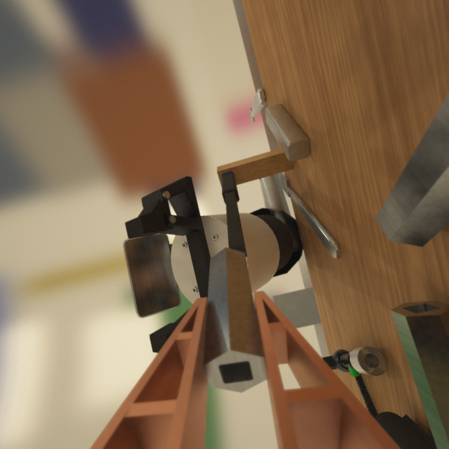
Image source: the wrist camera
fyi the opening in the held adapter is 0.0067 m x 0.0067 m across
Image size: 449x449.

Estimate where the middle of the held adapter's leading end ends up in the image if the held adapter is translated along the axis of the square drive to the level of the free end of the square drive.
[228, 252]

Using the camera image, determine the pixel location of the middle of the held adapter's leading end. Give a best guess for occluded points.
[229, 263]

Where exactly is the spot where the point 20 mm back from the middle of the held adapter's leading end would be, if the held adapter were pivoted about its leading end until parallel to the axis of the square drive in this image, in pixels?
[231, 302]

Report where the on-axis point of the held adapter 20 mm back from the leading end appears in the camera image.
[231, 302]

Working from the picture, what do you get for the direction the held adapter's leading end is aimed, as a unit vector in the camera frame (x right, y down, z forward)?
[-0.02, -0.43, 0.90]

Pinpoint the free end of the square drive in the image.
[238, 252]

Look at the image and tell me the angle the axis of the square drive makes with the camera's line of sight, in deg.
32

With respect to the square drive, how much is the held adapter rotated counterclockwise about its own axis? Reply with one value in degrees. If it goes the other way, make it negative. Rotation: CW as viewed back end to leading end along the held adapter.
-5

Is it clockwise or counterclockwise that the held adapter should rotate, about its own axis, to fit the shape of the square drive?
Counterclockwise

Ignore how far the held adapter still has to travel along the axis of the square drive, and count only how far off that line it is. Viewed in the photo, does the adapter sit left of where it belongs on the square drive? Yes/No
Yes

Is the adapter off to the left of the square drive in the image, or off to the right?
It's off to the left.

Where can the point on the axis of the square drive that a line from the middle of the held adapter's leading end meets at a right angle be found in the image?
[239, 263]
